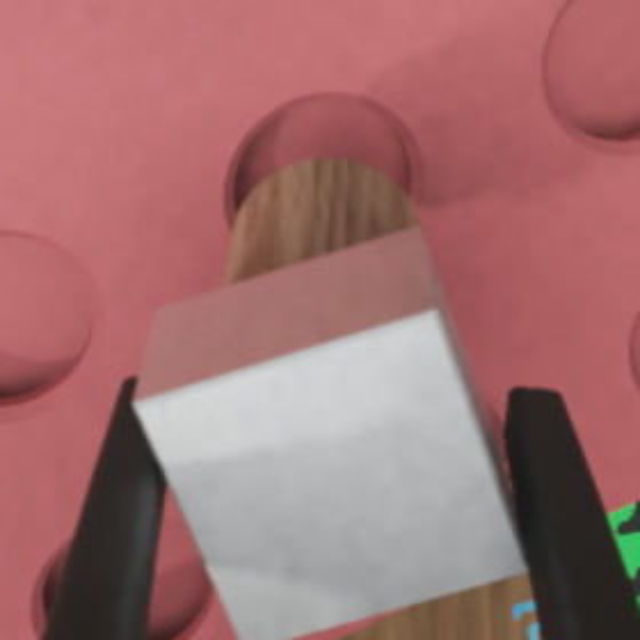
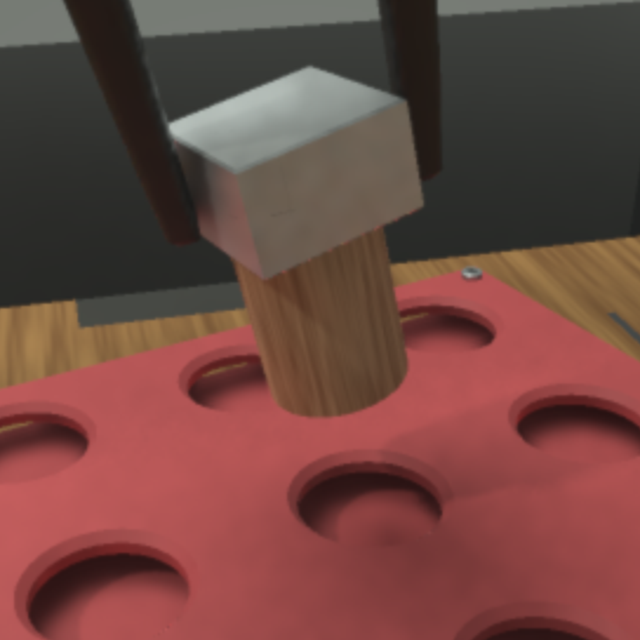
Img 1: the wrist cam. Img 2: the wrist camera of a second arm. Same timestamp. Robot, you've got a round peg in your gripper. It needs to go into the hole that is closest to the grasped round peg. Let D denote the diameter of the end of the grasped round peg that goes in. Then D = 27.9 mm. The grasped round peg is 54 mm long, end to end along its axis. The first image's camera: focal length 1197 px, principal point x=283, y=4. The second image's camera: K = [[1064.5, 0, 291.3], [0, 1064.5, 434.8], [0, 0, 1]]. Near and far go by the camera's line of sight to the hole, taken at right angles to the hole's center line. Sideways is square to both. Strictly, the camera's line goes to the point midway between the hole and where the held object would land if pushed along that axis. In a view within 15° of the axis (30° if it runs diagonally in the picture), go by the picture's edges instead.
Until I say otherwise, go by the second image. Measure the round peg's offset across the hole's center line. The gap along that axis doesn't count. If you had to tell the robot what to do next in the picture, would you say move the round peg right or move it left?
I'd say move it right.
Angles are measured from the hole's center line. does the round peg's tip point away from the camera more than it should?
yes
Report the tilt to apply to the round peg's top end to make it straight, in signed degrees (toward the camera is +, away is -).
-4°
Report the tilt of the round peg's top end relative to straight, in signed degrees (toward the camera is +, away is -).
+4°
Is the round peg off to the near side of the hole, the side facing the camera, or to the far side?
far
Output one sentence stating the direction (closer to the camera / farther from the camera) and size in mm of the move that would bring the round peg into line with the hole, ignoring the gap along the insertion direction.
Move it 2 mm closer to the camera.
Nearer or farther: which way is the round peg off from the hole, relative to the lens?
Farther
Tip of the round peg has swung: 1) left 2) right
2
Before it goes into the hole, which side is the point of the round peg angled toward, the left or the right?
It's angled toward the right.
